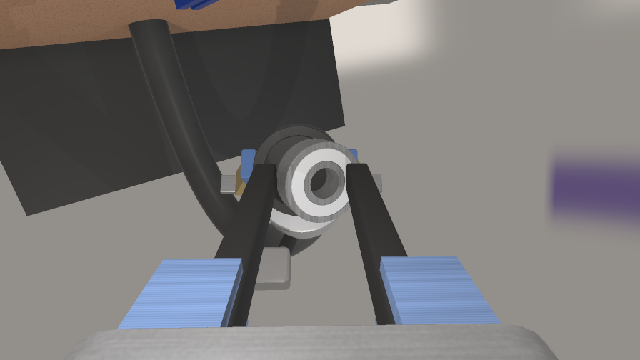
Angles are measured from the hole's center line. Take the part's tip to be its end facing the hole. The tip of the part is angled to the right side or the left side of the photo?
It is angled to the left side.

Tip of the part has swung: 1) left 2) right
1

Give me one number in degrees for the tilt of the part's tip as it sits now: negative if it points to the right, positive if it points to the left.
+23°

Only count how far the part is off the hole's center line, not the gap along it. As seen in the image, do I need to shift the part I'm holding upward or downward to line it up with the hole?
downward

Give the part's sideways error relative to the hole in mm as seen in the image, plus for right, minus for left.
+8.8 mm

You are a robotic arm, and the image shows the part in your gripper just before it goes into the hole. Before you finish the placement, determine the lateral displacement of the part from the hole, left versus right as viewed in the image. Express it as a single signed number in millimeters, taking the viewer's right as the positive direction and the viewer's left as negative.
+8.8 mm
